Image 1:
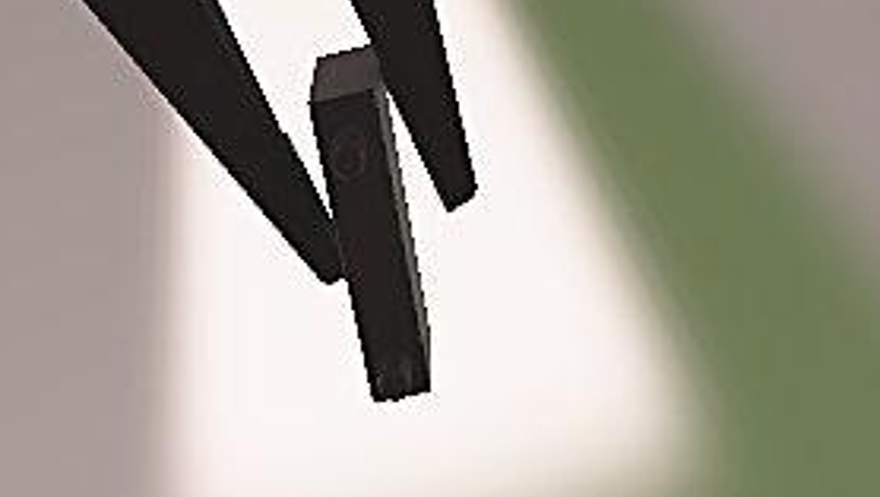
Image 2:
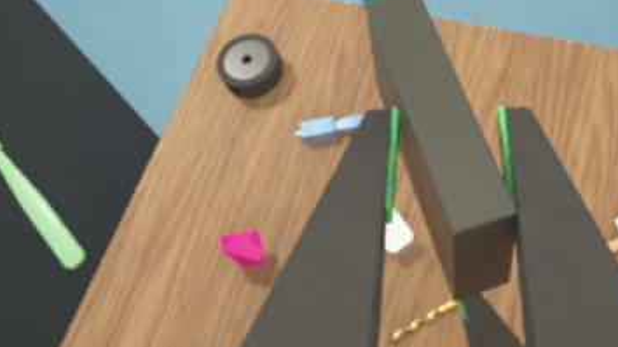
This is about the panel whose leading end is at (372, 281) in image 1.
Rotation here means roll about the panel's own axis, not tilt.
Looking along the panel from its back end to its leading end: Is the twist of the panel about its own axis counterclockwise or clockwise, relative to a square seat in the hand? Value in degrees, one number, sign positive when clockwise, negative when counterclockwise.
-19
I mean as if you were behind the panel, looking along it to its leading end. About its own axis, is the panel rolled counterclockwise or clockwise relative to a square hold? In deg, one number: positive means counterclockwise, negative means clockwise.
19
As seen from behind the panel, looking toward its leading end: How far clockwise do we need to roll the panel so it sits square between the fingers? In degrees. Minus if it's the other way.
19
